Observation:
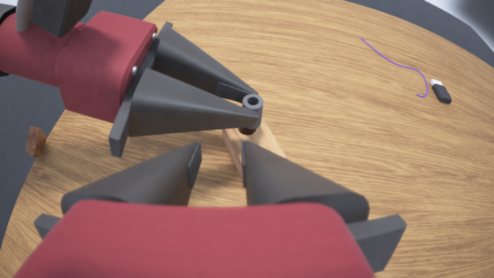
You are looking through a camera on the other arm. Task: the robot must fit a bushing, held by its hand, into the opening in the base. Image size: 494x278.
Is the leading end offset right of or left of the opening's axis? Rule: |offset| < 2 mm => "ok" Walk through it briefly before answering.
Leading end at [251, 121], opening at [247, 127]
Gap along the axis ≈ 7.2 mm
Pushed straight in, it lands at [251, 127]
Its miss has a component of 4.2 px right
Scale that way ≈ 1.3 px/mm
Offset = 4.2 / 1.3 = 3.2 mm
Final answer: right

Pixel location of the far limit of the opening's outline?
[247, 119]

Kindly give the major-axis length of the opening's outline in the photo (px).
19 px

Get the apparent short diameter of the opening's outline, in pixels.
15 px

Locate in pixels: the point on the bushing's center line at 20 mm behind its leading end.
[252, 103]

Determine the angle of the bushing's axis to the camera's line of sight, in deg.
38 degrees

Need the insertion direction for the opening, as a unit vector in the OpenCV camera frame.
[0.01, 0.55, 0.83]

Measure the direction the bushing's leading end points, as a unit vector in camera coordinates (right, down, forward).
[0.01, 0.55, 0.83]

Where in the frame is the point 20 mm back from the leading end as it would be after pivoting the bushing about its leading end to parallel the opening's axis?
[252, 103]

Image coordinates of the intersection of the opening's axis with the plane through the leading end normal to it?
[247, 121]
